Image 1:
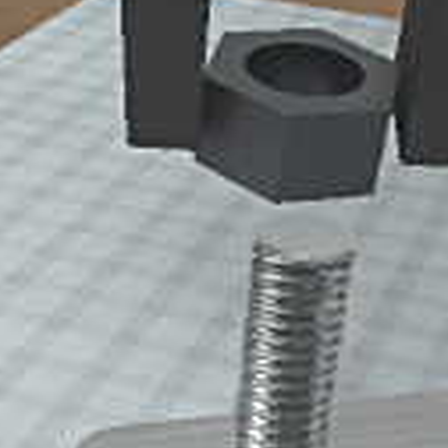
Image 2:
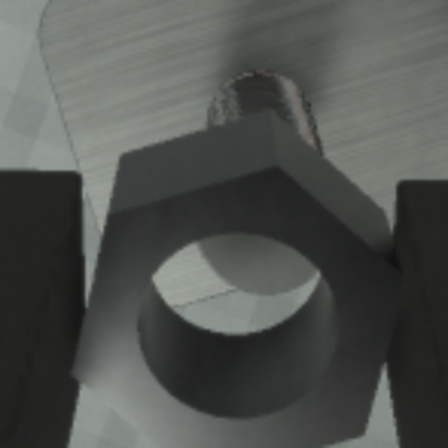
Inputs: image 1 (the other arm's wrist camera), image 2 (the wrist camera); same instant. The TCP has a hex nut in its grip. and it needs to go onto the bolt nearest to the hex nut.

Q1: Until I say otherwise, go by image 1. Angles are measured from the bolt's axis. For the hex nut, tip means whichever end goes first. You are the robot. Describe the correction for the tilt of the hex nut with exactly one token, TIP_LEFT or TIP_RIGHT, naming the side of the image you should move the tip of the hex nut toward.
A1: TIP_RIGHT
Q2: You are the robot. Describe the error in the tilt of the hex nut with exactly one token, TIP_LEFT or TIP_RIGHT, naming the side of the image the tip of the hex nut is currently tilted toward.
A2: TIP_LEFT
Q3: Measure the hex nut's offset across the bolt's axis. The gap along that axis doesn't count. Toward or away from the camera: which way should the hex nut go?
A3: Toward the camera
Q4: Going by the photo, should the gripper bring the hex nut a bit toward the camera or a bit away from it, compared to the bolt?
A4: A bit toward the camera, 1 mm.
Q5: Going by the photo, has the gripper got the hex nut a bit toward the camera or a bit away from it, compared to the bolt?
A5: A bit away from the camera, 1 mm.
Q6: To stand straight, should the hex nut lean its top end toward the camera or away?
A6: away
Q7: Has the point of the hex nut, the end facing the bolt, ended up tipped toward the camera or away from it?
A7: Away from it
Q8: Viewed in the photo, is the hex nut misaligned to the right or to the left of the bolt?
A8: Left
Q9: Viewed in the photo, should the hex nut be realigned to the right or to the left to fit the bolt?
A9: Right
